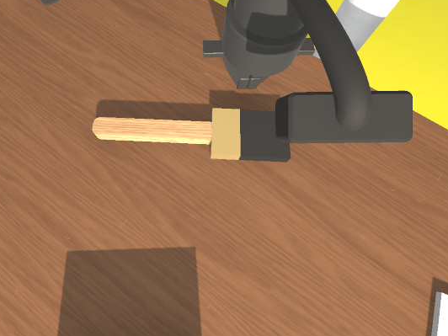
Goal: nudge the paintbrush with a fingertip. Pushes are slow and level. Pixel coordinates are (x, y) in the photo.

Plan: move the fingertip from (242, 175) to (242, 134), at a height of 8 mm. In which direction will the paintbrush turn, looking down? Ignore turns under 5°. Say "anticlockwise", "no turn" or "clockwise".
anticlockwise
